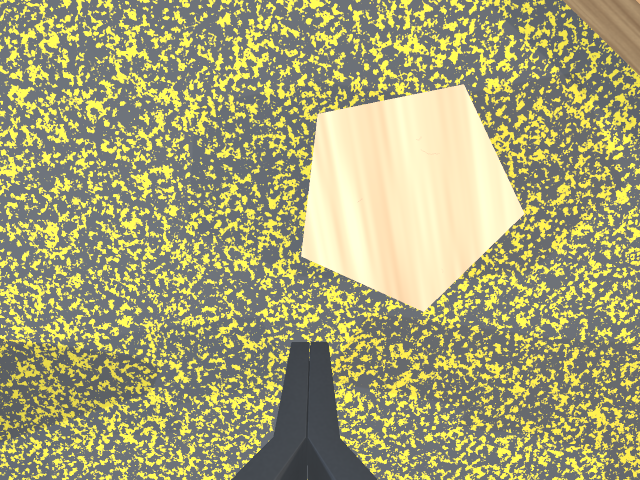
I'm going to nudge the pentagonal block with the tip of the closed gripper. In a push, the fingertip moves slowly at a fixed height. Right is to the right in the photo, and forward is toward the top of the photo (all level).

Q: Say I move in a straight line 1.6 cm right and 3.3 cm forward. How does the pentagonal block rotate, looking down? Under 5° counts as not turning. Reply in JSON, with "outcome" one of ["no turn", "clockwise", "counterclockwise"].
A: {"outcome": "no turn"}

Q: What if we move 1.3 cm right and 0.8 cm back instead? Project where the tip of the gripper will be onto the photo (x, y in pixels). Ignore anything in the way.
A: [359, 395]
